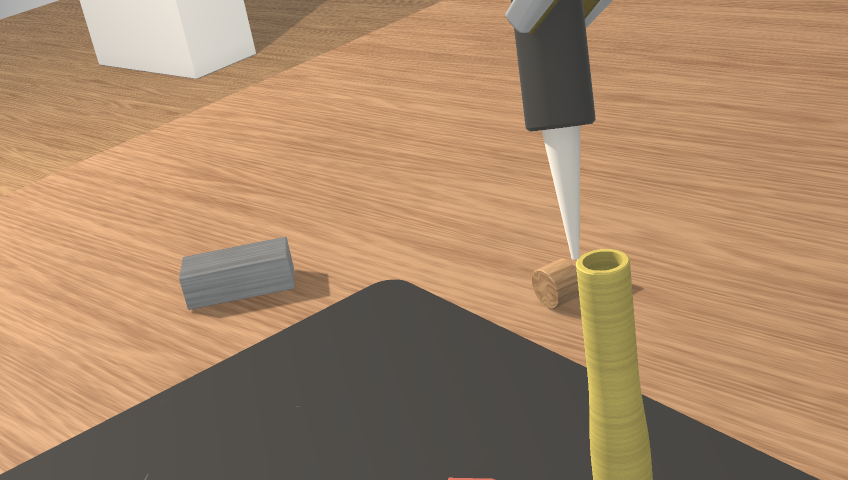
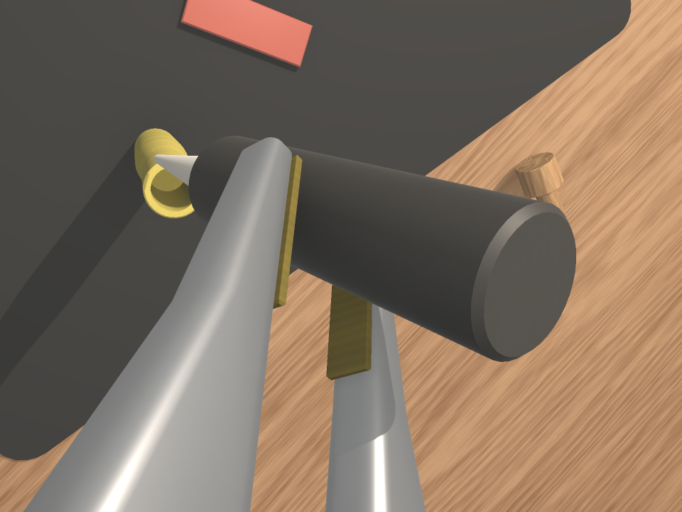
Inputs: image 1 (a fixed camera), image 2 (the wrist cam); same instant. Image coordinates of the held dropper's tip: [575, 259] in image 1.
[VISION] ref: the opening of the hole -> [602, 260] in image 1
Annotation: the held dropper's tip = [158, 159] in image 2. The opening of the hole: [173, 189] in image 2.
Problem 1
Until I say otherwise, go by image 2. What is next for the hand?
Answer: Swing the held dropper's rear end 20.2° left and 3.3° up in the image, pivoting on its tip. Move the held dropper 3.5 mm right and 8.4 mm down in the image. Then slide it straight in.
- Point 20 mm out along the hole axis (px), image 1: [596, 198]
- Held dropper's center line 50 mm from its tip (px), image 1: [556, 83]
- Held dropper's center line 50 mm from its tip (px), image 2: [262, 194]
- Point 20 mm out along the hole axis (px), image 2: [179, 201]
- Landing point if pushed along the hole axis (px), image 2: [157, 157]
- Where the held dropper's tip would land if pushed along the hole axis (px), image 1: [577, 271]
